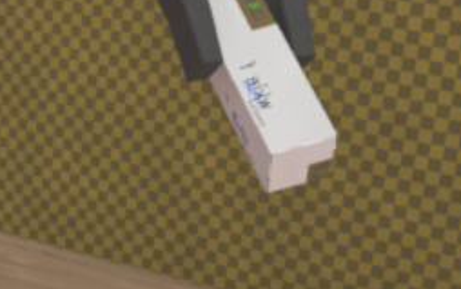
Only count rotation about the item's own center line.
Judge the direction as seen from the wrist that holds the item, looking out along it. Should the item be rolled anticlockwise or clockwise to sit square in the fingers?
anticlockwise
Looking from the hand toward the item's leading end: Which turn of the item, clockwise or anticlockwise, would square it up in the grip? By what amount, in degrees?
18 degrees anticlockwise
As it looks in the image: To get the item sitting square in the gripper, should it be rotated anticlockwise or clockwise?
clockwise
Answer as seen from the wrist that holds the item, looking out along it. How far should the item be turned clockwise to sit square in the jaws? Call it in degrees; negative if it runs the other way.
-18
